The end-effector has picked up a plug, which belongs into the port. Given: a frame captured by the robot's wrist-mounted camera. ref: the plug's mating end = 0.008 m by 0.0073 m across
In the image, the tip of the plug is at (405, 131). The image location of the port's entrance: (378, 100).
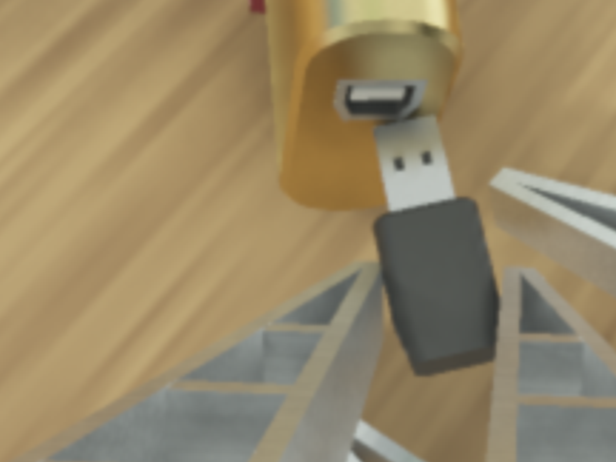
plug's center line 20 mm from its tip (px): (438, 278)
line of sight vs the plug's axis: 66°
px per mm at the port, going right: 8.2
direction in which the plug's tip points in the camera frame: [-0.22, -0.93, 0.31]
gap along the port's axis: 0.6 mm
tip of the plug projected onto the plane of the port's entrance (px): (405, 127)
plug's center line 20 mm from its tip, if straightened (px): (422, 277)

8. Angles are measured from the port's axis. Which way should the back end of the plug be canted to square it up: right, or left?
It should be canted left.

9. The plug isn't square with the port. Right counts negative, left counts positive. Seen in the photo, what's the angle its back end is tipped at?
-6°

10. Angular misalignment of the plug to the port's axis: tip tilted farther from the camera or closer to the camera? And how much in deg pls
3° closer

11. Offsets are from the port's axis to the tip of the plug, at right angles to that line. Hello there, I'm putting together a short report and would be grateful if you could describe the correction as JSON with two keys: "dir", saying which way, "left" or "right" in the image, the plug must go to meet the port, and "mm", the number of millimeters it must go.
{"dir": "left", "mm": 3.0}

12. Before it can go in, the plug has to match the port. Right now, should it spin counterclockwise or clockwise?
clockwise

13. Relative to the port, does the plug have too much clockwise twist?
No.

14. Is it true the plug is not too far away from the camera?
No

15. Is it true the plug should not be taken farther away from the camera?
Yes
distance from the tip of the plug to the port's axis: 8.4 mm
